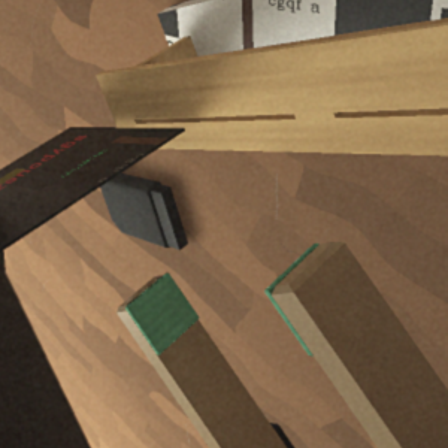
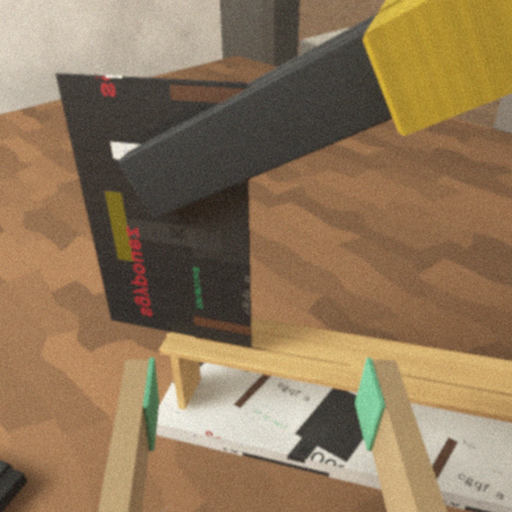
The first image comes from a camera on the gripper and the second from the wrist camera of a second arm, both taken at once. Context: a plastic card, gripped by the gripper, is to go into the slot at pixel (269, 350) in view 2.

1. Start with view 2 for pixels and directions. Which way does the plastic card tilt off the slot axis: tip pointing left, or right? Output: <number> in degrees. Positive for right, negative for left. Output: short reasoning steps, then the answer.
Tip at [178, 333]
50 mm back along its center line: [162, 205]
If it were straight, that would be at [161, 205]
The difference has a component of 0.7 px right
At about 3.36 px/mm, that's 0.7 / 3.36 = 0.2 mm
Its tail end leans asin(0.2 / 50) = 0° that way
Final answer: 0

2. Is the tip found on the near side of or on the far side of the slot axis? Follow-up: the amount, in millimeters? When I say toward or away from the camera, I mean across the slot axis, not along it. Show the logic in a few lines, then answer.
View 2: tip at [178, 333], slot at [269, 350]
View 1: tip at [121, 128], slot at [203, 119]
Let g be the gap along the axis, d the offset away from view 2's camera, and s the offset to the right in view 2
s ≈ -31.1 mm
In view 2 it looks 5.9 mm out along the axis: 0.74 g + 0.67 d + 0.08 s = 5.9
In view 1 it looks -11.4 mm across the axis (down is positive): -1.0 d + 0.03 s = -11.4
Solving: g = 1.9 mm, d = 10.5 mm
Final answer: 10.5 mm to the far side
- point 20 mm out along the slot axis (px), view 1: [146, 157]
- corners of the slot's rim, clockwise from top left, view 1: [136, 119], [290, 114], [292, 119], [138, 123]
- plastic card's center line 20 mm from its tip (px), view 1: [70, 159]
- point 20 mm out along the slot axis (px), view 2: [269, 304]
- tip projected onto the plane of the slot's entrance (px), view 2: [179, 336]
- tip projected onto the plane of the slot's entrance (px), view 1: [124, 125]
